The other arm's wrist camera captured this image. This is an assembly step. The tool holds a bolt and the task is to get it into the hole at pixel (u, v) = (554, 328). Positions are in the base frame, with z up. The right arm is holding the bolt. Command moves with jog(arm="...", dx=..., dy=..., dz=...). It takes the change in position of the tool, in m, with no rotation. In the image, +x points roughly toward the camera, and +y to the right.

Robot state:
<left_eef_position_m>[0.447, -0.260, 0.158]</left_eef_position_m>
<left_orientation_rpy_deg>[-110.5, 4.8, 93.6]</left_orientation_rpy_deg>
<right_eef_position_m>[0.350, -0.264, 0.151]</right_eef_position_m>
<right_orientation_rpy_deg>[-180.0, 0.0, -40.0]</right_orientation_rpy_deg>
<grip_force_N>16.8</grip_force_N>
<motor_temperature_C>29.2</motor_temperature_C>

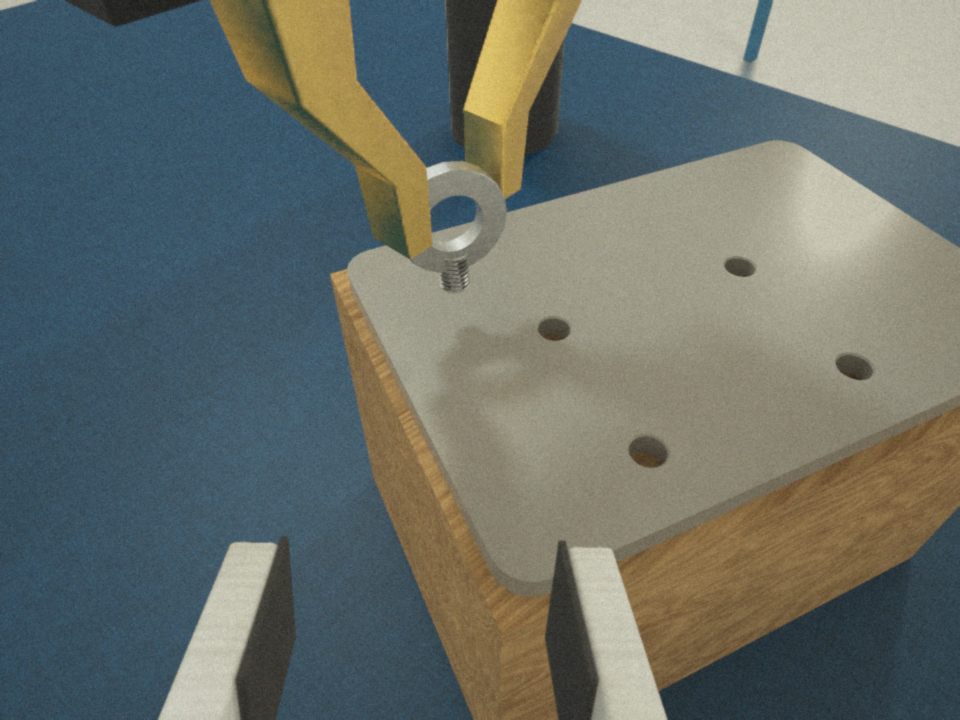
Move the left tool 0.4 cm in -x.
jog(arm="left", dx=-0.004, dy=0.000, dz=0.000)

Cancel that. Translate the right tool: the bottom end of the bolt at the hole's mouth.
jog(arm="right", dx=0.004, dy=0.026, dz=-0.011)
